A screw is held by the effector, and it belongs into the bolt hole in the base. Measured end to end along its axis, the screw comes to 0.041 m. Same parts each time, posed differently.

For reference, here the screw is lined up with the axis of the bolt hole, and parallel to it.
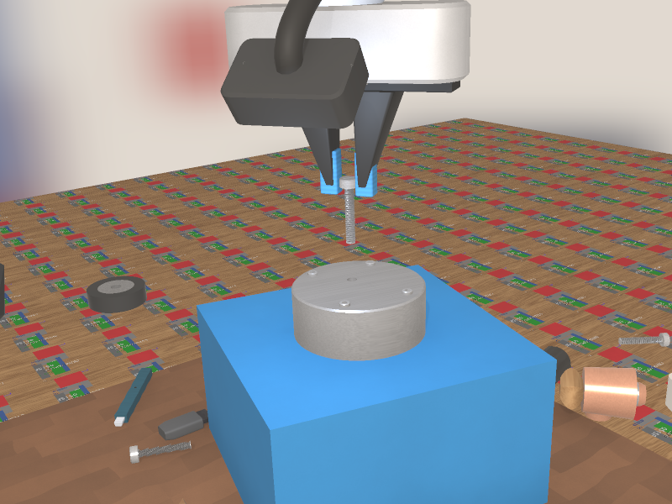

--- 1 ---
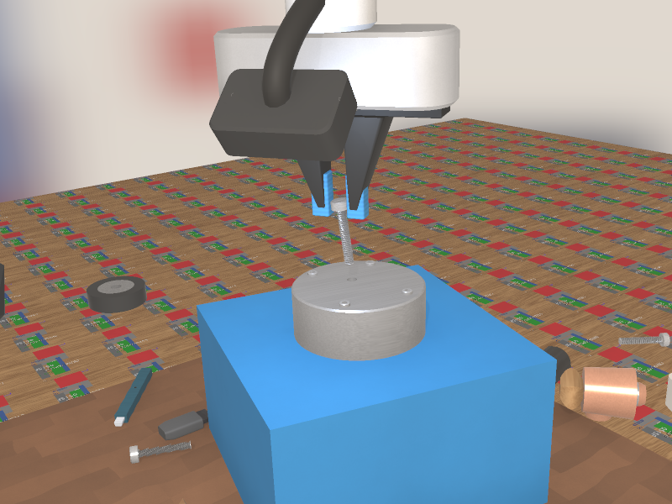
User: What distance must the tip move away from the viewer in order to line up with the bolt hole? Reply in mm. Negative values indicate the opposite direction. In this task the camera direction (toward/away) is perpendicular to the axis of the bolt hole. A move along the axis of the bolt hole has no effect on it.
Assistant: 3.5
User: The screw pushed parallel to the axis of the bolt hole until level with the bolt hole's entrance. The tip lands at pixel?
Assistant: (350, 281)

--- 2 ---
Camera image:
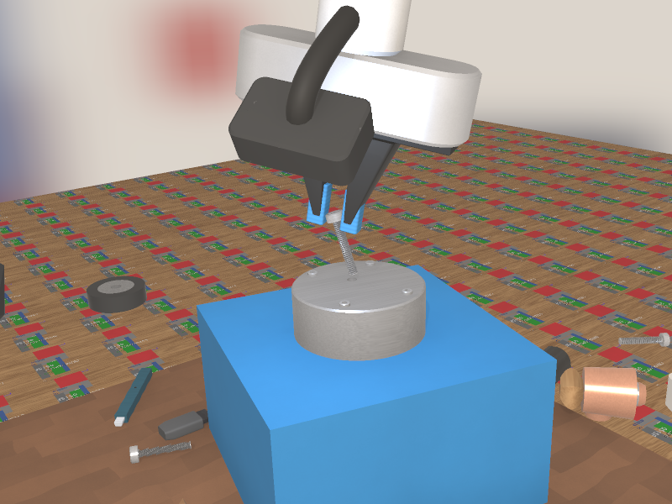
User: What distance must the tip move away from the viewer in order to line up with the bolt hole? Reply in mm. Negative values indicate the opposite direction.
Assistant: 0.2
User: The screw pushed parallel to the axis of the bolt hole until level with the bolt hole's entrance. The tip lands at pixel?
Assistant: (353, 279)

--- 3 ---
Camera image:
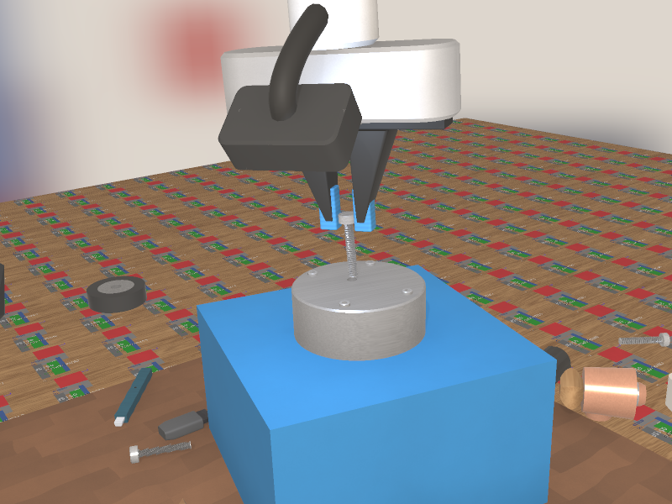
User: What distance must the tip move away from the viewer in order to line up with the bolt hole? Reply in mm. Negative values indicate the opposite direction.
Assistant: -0.9
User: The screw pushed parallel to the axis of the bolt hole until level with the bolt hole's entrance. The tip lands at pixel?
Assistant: (353, 278)

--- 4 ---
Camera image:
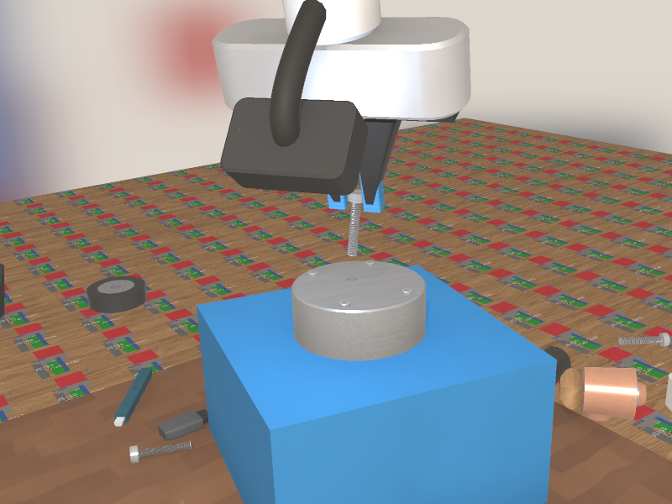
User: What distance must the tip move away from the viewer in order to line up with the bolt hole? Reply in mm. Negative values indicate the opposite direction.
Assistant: -1.1
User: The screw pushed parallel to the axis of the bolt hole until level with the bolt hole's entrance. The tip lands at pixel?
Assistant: (352, 278)

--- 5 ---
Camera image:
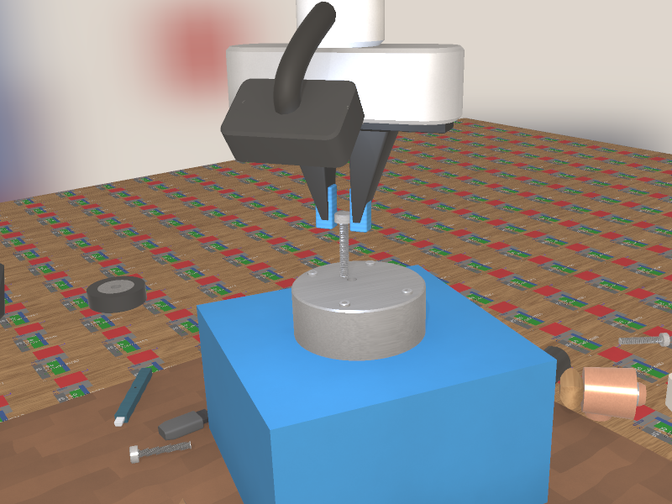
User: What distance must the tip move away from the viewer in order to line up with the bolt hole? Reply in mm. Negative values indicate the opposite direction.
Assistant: -1.9
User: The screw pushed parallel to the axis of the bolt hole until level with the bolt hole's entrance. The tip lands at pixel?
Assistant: (344, 278)

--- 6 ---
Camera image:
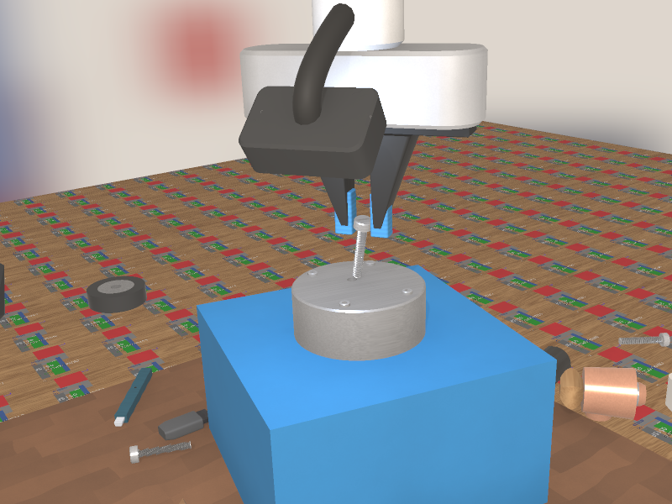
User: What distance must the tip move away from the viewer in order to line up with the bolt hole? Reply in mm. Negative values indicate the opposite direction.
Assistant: 1.1
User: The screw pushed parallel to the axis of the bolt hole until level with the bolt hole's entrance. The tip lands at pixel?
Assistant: (356, 279)
